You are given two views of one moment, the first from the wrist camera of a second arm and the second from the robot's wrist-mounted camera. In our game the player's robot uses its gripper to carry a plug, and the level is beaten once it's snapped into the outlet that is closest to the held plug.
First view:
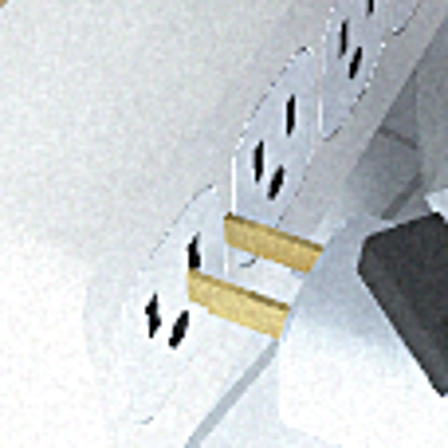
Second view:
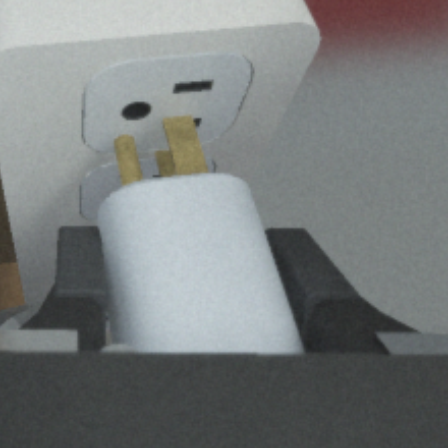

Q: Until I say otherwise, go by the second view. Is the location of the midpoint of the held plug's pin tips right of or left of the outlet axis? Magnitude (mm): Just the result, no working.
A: Left, 4.5 mm

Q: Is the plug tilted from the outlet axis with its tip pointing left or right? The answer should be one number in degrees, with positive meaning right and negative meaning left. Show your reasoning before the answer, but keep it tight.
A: Tip at [149, 136]
30 mm back along its center line: [180, 262]
If it were straight, that would be at [180, 262]
The difference has a component of 0.0 px left
At about 5.21 px/mm, that's 0.0 / 5.21 = 0.0 mm
Its rear end leans asin(0.0 / 30) = 0° that way
=> 0

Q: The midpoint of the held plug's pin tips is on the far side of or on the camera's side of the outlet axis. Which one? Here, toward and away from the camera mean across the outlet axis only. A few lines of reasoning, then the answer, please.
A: The second view: tip at [149, 136], outlet at [163, 108]
The first view: tip at [208, 276], outlet at [176, 306]
Let g be the gap along the axis, d the offset away from the second view's camera, and s the offset to the right in the second view
s ≈ -4.5 mm
In the second view it looks 5.2 mm out along the axis: 0.81 g + 0.58 d + 0.01 s = 5.2
In the first view it looks -6.4 mm across the axis (down is positive): -0.95 d - 0.3 s = -6.4
Solving: g = 0.6 mm, d = 8.2 mm
=> Far side
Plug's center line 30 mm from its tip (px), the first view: [382, 340]
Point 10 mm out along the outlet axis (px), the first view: [234, 328]
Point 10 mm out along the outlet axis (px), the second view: [174, 147]
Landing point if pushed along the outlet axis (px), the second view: [148, 134]
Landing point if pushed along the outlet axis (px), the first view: [204, 274]
